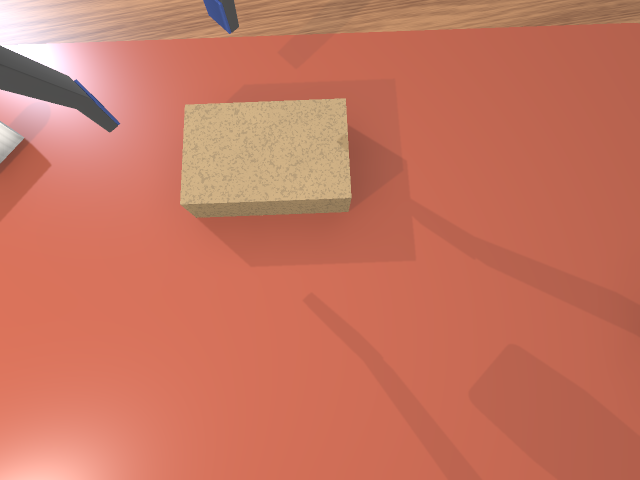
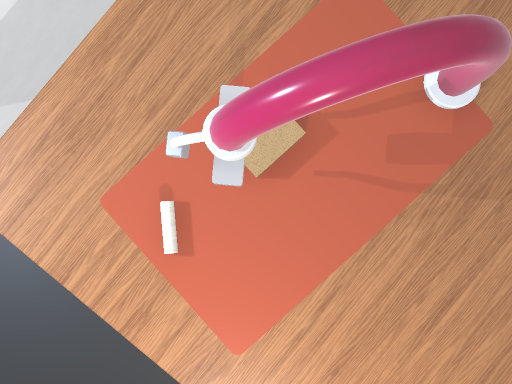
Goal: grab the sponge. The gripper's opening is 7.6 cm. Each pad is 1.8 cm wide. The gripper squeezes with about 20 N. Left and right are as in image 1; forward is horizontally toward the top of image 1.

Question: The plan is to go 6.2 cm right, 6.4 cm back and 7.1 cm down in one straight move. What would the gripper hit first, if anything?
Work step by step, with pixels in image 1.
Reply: Path of the gripper's tip: (166, 67) to (290, 218)
Height above the table: 7.8 cm to 0.7 cm
After 7.8 cm, a finger hits the sponge at (292, 129).
Answer: The sponge
